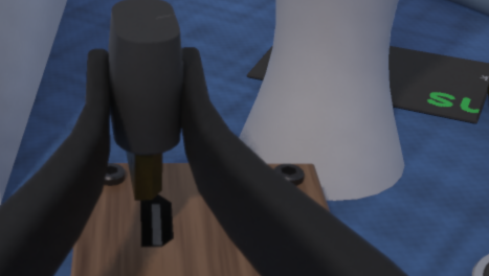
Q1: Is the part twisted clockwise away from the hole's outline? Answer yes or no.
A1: No
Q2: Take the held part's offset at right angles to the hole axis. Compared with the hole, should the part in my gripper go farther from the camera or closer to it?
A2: It should go farther from the camera.
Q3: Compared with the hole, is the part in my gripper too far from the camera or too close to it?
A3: It's too close to the camera.
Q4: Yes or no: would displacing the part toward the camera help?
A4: No
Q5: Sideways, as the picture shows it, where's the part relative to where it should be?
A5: Too far left
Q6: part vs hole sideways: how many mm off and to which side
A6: 2.1 mm, left
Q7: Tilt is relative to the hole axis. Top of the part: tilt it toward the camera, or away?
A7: Away
